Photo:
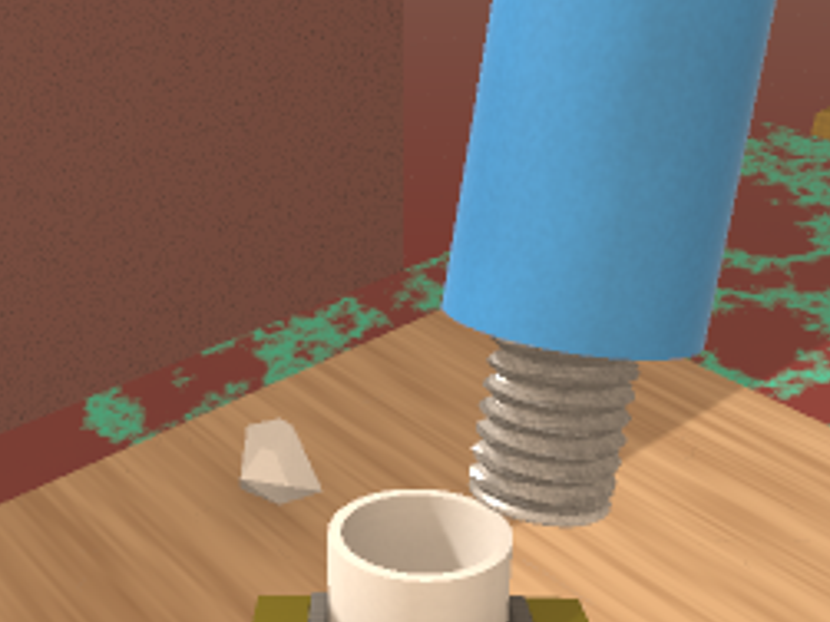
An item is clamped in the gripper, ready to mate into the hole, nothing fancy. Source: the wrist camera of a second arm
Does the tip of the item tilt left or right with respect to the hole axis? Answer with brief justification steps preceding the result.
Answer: Tip at x=538, y=499
30 mm back along its center line: x=589, y=222
If it were straight, that would be at x=562, y=226
The difference has a component of 29.3 px right
At about 10.29 px/mm, that's 29.3 / 10.29 = 2.8 mm
Its tail end leans asin(2.8 / 30) = 5° that way, so its tip points left
Answer: Left

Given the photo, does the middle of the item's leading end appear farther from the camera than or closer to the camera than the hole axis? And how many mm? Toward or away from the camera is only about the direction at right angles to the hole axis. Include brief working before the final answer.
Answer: Tip at x=538, y=499, hole at x=420, y=531
Gap along the axis ≈ 3.6 mm
Pushed straight in, it lands at x=535, y=528
Its miss has a component of 12.0 px farther from the camera
Scale that way ≈ 4.51 px/mm
Offset = 12.0 / 4.51 = 2.7 mm
Answer: Farther, 2.7 mm

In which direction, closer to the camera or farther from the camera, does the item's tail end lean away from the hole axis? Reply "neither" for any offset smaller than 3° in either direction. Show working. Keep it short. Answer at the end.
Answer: If it were straight, the item would be seen about 62° from end-on
It's seen about 69° from end-on
Its tail end leans 69 - 62 = 7° farther from the camera, so its tip points closer to the camera
Answer: Farther

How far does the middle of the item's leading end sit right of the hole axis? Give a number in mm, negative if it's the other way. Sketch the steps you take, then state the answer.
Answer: Tip at x=538, y=499, hole at x=420, y=531
Gap along the axis ≈ 3.6 mm
Pushed straight in, it lands at x=535, y=528
Its miss has a component of 114.7 px right
Scale that way ≈ 9.18 px/mm
Offset = 114.7 / 9.18 = 12.5 mm
Answer: 12.5

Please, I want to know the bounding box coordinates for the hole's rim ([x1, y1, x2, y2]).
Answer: [341, 494, 500, 573]

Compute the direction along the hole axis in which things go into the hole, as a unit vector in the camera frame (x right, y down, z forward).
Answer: [-0.01, 0.90, 0.43]

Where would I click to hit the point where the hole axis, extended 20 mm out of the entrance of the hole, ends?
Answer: x=426, y=360
